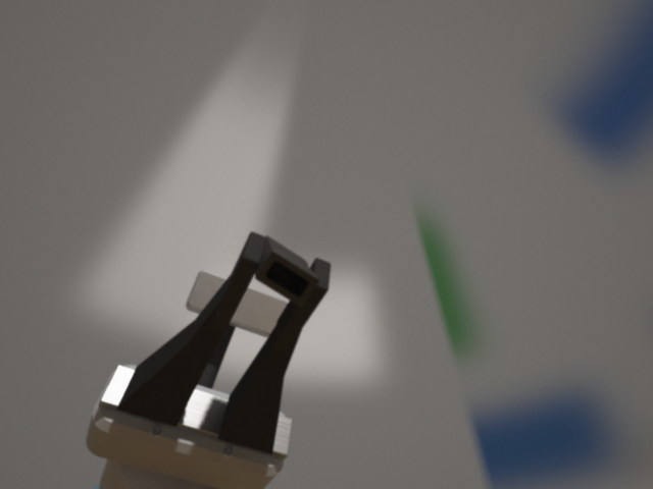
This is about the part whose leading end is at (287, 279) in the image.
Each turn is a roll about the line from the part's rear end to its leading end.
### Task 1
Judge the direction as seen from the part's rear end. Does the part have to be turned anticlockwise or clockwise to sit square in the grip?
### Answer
Clockwise
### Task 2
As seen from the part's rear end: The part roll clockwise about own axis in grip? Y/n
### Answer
No
